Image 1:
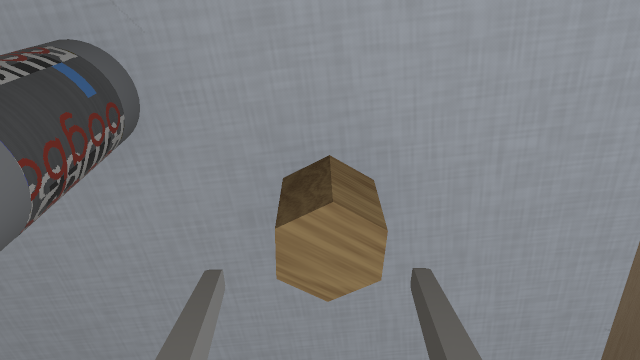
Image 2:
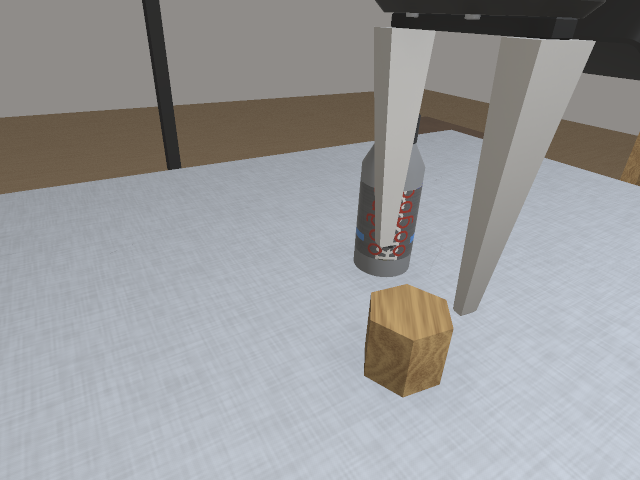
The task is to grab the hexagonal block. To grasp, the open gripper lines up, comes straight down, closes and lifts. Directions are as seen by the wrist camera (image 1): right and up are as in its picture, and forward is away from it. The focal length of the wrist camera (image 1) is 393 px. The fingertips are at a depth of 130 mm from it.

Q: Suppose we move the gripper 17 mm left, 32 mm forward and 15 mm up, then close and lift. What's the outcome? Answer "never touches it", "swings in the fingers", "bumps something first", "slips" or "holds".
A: bumps something first

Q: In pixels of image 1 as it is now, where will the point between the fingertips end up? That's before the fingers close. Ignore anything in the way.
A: [276, 222]

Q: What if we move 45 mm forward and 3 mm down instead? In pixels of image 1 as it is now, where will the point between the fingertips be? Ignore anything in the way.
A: [318, 258]

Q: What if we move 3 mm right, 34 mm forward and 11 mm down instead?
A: [325, 282]
